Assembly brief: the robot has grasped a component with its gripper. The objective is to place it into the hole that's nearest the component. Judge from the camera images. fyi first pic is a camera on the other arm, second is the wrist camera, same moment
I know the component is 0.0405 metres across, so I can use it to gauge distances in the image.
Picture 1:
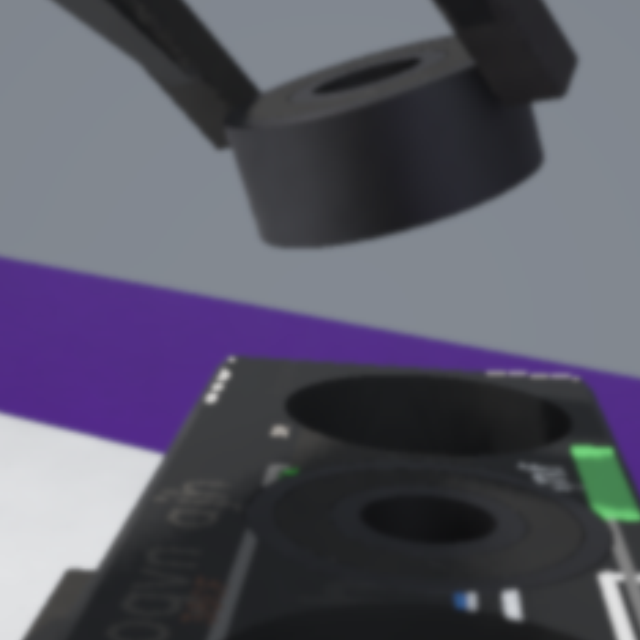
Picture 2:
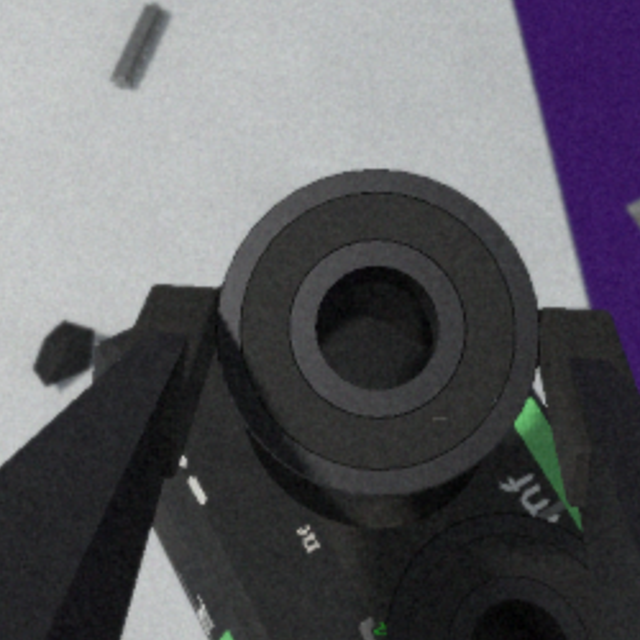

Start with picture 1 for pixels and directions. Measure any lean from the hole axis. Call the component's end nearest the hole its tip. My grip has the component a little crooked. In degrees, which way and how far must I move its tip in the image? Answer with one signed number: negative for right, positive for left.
19°
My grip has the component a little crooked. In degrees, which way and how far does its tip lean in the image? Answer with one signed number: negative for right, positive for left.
-19°
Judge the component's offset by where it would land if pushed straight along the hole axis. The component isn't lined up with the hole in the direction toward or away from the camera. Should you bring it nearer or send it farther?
Nearer
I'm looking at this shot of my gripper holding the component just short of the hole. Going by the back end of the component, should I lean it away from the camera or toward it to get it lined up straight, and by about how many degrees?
Away from the camera, 8°
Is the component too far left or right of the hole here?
left
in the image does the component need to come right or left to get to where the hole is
right
